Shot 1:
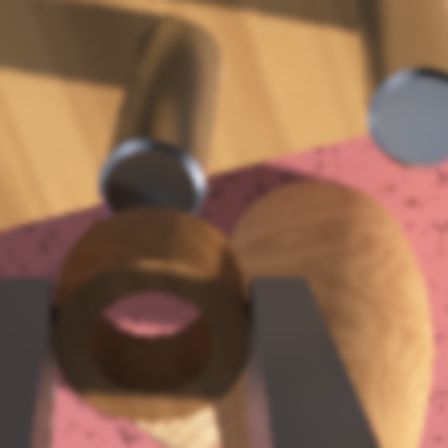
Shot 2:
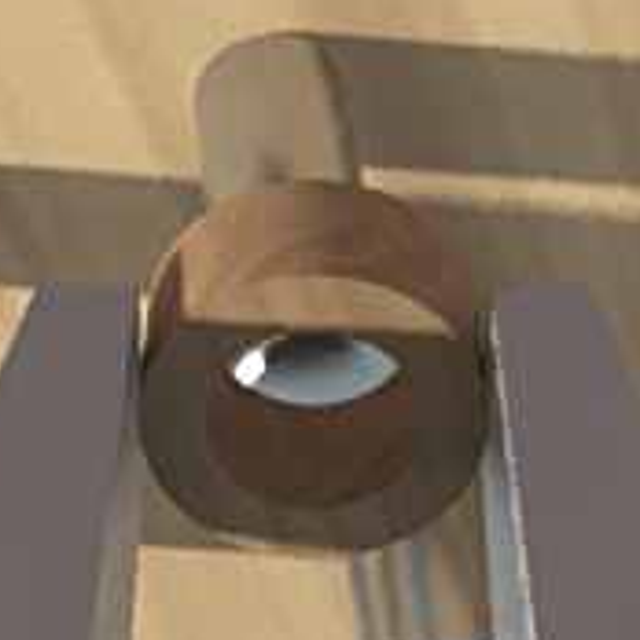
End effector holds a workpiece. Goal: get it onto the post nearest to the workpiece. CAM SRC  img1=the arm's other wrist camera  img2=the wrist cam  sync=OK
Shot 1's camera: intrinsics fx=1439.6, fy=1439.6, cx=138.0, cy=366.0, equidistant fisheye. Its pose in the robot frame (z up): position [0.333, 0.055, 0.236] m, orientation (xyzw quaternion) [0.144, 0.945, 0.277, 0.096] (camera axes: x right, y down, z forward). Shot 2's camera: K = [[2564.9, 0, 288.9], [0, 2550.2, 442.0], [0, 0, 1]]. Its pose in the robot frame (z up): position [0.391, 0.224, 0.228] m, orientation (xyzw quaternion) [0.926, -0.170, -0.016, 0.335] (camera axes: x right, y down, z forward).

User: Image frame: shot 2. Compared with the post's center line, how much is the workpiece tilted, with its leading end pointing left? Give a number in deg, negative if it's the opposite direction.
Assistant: -5
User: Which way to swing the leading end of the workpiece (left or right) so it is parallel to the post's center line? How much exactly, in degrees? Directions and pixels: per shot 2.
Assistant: 5° left
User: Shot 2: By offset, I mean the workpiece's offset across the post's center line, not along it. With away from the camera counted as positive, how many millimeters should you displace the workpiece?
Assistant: 10.2 mm
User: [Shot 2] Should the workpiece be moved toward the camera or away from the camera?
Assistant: away from the camera
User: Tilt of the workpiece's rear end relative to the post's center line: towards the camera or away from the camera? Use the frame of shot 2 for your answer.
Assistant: Towards
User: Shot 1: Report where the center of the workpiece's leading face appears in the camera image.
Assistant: (152, 287)
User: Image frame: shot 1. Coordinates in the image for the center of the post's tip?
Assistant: (150, 191)
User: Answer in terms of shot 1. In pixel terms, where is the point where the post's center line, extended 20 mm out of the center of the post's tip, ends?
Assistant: (131, 282)
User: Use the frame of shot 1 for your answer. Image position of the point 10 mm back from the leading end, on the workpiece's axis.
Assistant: (151, 338)
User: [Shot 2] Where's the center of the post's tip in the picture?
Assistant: (316, 411)
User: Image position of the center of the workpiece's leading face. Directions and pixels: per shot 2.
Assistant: (313, 320)
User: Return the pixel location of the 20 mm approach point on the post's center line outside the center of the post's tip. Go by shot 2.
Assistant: (346, 613)
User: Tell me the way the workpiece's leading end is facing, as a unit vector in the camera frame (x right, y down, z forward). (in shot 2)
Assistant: [0.01, -0.59, 0.81]
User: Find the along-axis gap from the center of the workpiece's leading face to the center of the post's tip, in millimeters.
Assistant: 3.5
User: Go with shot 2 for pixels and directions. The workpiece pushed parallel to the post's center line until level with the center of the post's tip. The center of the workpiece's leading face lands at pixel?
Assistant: (308, 288)
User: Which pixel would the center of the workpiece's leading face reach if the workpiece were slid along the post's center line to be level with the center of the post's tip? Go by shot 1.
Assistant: (154, 271)
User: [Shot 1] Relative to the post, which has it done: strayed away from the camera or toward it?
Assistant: away
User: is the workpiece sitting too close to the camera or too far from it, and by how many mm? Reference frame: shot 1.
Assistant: too far from the camera, 9.9 mm
